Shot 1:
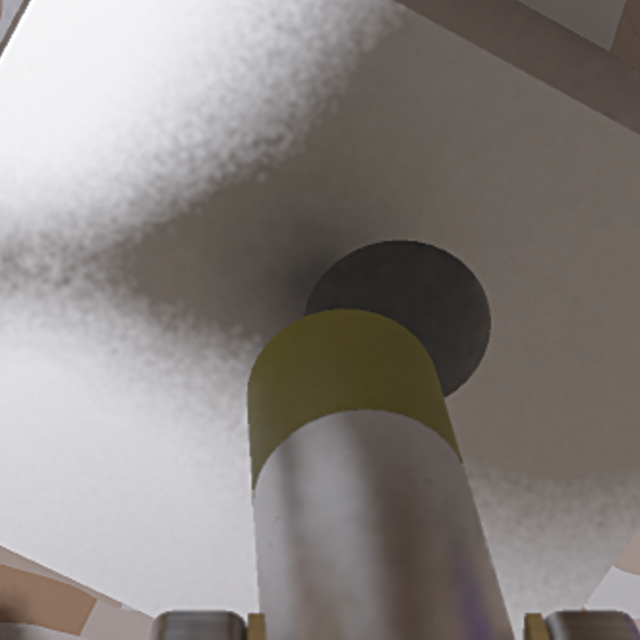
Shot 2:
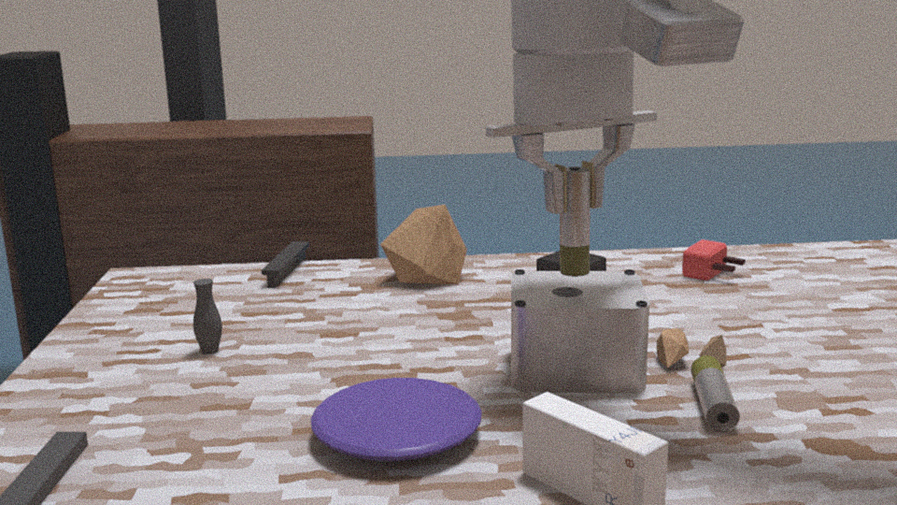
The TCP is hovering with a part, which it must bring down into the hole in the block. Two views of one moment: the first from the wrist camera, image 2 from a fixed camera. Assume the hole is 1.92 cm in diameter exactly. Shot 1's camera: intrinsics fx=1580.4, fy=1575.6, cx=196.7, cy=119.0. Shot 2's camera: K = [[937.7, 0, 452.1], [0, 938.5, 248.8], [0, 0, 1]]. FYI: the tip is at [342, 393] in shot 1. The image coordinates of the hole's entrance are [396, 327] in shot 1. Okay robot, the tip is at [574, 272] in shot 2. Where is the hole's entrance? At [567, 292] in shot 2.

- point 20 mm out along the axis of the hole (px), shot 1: [423, 422]
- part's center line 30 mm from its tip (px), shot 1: [375, 584]
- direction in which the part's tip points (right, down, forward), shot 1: [0.00, -0.33, 0.94]
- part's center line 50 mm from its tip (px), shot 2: [574, 193]
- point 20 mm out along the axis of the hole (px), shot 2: [567, 261]
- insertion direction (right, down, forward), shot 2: [0.02, 0.96, 0.29]
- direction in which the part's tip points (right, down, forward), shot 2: [0.03, 0.97, 0.26]
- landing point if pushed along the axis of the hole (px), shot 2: [574, 289]
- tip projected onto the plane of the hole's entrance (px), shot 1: [332, 343]
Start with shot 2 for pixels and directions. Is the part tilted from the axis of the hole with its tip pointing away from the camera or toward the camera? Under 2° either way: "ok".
ok
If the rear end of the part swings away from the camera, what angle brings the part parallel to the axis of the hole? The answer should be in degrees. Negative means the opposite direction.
-2
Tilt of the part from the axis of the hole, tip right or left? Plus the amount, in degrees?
right, 1°
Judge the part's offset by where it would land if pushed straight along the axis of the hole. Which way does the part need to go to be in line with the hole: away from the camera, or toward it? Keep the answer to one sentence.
It needs to go toward the camera.
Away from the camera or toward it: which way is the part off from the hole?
away
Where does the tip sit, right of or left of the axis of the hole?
right
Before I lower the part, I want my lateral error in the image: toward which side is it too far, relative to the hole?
The right.
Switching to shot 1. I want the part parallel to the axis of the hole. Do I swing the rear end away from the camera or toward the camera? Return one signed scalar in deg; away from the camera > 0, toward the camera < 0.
-2
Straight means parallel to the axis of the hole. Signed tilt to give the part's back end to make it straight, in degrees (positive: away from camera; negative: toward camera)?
-2°
